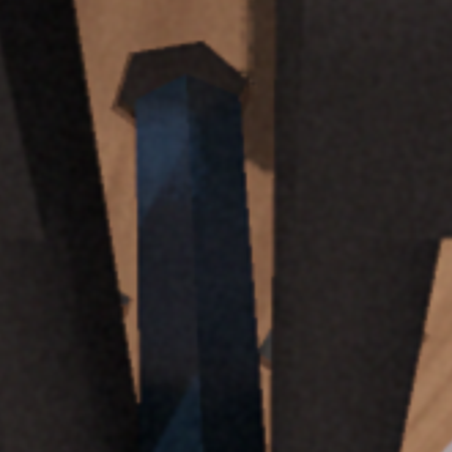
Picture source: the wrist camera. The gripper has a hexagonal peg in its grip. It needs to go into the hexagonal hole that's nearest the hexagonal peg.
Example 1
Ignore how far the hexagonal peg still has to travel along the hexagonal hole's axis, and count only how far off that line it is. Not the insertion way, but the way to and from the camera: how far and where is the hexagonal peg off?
2 mm too far from the camera
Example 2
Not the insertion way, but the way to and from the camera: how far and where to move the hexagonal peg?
2 mm closer to the camera
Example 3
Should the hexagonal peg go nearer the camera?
Yes
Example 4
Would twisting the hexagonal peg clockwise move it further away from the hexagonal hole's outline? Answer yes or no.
No
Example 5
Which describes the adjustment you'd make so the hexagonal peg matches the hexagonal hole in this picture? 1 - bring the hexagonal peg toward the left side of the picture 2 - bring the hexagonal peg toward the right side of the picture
1
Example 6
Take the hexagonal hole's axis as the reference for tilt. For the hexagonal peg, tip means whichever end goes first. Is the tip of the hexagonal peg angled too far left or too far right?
Too far left
